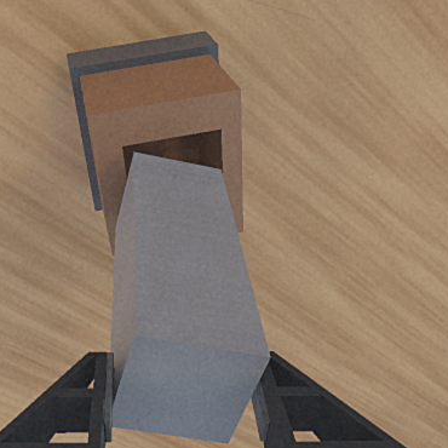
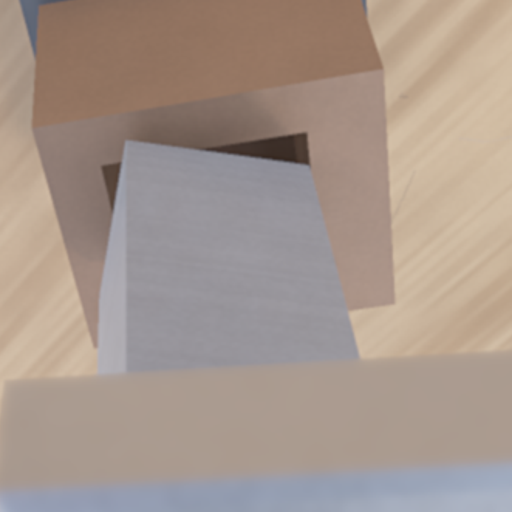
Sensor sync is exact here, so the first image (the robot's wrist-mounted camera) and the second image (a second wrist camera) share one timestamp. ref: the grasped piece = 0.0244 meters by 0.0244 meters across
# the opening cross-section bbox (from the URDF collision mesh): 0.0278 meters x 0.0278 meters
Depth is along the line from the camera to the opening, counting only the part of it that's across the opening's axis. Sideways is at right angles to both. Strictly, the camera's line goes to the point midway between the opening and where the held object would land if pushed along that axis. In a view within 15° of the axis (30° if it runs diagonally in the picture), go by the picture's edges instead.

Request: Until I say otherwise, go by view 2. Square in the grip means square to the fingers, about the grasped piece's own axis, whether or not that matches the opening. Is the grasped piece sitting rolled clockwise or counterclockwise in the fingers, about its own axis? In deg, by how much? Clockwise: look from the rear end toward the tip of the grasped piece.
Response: clockwise, 13°

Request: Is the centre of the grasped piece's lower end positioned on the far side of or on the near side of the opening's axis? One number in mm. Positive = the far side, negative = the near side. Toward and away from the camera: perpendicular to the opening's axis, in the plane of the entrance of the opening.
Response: -3.7

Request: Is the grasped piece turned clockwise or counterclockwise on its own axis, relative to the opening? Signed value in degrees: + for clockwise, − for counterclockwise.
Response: +19

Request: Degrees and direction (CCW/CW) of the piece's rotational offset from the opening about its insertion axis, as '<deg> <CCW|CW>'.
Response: 19 CW

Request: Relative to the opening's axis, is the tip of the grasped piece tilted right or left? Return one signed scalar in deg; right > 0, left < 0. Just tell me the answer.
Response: 0

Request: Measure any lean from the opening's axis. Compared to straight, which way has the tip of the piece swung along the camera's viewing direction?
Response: Away from the camera

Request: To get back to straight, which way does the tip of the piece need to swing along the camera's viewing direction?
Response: Toward the camera

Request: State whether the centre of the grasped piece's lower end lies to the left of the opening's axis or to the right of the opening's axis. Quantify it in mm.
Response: left, 2.2 mm

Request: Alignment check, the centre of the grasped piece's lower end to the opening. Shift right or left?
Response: right
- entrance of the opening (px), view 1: [175, 181]
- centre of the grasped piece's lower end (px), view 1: [166, 198]
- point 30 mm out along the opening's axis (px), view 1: [200, 238]
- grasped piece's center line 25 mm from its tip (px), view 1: [171, 249]
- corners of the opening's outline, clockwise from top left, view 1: [122, 146], [221, 129], [224, 214], [134, 230]
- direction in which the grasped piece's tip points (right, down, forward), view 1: [0.00, -0.56, 0.83]
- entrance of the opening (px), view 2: [216, 228]
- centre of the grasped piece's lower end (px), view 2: [200, 232]
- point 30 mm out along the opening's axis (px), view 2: [235, 381]
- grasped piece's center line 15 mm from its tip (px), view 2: [206, 293]
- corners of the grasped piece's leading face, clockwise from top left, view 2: [125, 140], [309, 165], [269, 317], [99, 295]
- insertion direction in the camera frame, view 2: [-0.02, -0.68, 0.74]
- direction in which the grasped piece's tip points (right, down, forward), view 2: [0.00, -0.56, 0.83]
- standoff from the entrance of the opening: 5.0 mm
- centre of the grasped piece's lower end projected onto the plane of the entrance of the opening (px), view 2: [198, 209]
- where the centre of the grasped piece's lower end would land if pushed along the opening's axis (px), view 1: [163, 190]
